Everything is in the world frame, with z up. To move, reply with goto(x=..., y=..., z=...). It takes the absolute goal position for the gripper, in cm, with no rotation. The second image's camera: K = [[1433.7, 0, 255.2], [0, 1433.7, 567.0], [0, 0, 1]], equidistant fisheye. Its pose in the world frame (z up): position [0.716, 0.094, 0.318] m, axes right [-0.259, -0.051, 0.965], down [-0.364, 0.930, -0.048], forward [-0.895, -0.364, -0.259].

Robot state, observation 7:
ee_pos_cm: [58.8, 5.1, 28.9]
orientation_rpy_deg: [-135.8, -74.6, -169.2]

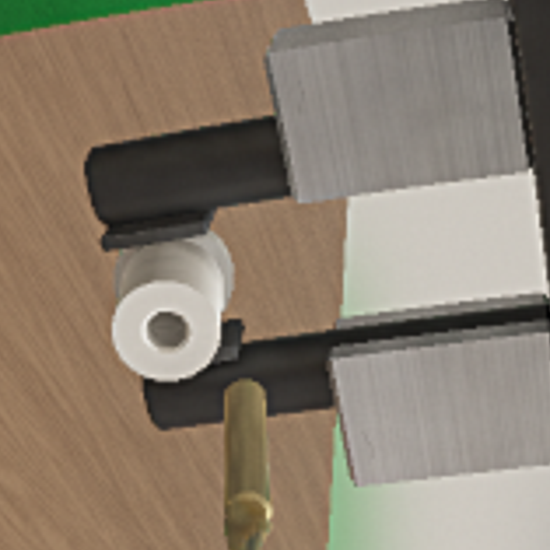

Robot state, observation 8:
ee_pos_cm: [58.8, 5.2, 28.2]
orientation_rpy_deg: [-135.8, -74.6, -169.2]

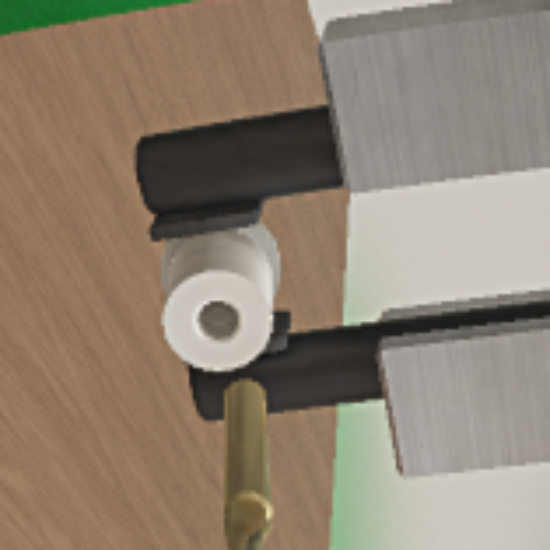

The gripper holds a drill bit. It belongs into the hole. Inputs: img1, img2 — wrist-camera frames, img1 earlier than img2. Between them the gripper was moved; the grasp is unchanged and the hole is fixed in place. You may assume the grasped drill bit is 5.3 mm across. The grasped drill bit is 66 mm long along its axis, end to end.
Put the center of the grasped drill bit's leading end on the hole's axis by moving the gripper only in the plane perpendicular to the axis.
goto(x=59.1, y=5.1, z=27.9)
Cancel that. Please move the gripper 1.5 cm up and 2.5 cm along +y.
goto(x=58.8, y=7.7, z=29.7)
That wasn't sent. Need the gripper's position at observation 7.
[58.8, 5.1, 28.9]
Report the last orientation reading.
[-135.8, -74.6, -169.2]
